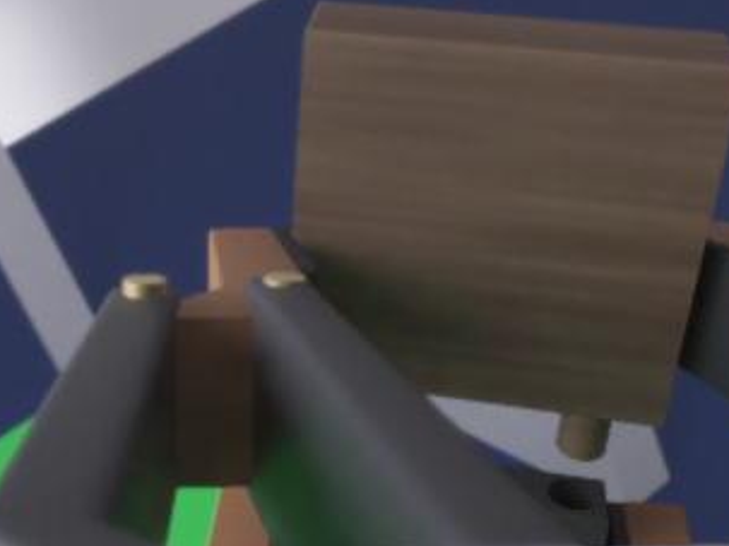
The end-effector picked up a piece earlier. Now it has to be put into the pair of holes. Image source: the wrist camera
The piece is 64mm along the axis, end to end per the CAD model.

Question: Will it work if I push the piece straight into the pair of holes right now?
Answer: Yes. It's lined up and straight, so push it straight in.

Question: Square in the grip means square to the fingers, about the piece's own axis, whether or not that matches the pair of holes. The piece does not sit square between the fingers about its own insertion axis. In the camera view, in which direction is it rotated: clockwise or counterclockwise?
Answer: Clockwise

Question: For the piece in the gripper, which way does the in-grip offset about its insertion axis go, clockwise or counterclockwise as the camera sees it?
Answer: clockwise

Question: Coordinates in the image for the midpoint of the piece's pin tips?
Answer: (460, 431)

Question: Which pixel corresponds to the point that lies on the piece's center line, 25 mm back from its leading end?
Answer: (480, 290)

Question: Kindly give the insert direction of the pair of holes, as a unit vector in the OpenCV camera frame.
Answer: [-0.01, 0.89, 0.46]

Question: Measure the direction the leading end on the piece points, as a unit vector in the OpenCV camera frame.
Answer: [-0.02, 0.89, 0.45]

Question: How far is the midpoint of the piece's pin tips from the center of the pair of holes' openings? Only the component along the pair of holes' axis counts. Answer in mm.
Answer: 9 mm

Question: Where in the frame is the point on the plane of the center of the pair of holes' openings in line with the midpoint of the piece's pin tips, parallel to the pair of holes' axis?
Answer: (453, 476)
